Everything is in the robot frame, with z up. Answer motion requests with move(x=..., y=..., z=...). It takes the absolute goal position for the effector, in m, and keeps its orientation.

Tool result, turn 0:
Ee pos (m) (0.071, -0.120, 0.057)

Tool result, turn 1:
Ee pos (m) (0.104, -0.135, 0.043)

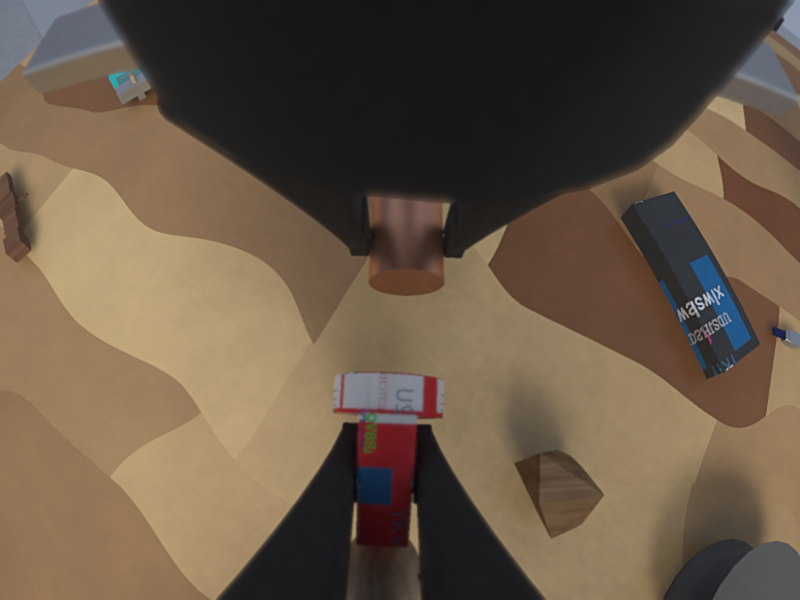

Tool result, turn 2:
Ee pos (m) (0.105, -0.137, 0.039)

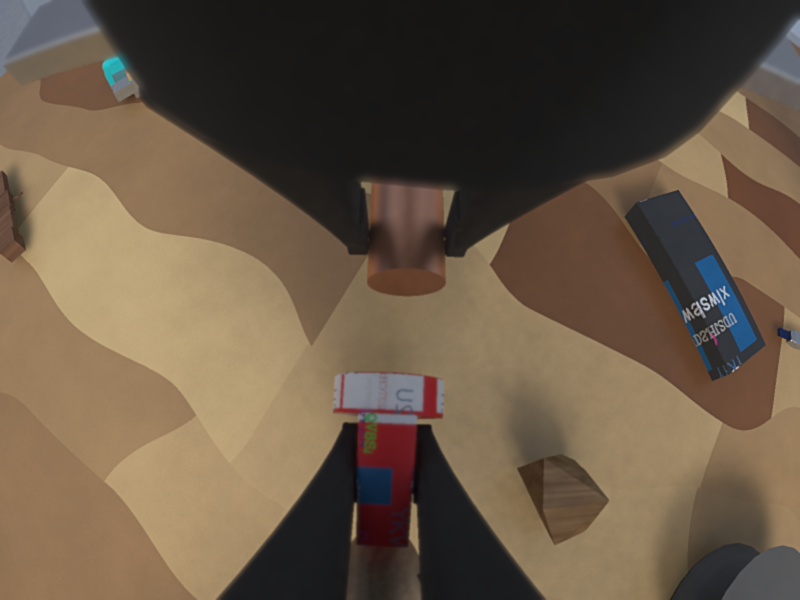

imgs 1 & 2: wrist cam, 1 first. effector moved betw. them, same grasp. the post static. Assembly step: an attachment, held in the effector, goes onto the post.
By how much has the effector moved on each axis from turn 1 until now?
(0.001, -0.002, -0.004)
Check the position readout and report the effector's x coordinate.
0.105 m
